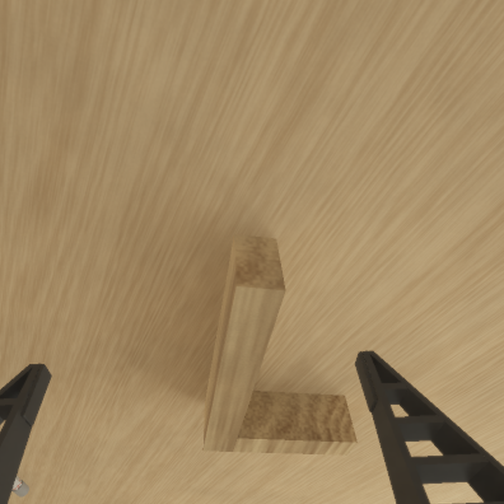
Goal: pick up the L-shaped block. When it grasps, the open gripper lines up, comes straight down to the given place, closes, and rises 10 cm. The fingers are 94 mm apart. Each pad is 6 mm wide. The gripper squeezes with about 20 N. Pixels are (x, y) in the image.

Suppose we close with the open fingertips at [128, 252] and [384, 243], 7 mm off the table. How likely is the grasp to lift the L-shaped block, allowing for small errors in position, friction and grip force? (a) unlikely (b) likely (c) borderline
c
